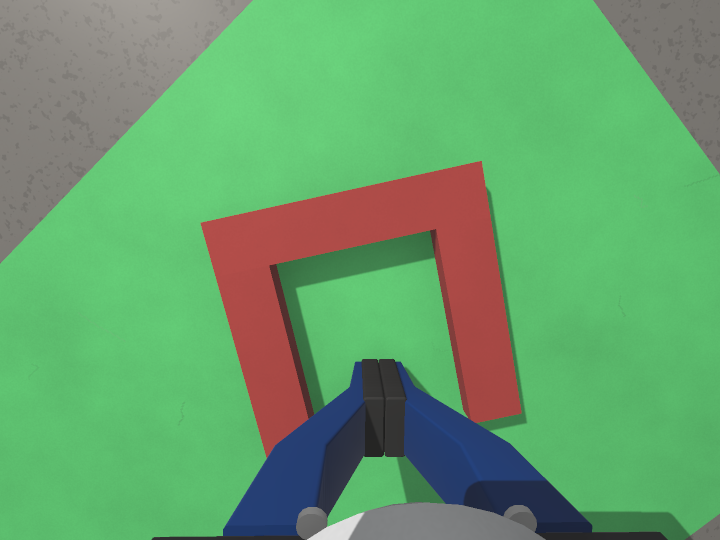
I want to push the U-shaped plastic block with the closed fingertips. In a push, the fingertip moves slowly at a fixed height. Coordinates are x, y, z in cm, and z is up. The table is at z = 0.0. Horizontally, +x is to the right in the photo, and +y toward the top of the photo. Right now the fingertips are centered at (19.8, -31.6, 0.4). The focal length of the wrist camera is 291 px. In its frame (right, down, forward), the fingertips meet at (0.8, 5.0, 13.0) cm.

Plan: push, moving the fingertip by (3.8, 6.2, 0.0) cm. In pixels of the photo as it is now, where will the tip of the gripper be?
(469, 243)

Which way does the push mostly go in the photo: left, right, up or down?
up

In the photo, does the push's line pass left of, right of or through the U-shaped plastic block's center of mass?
Right of it

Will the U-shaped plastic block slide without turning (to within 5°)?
No
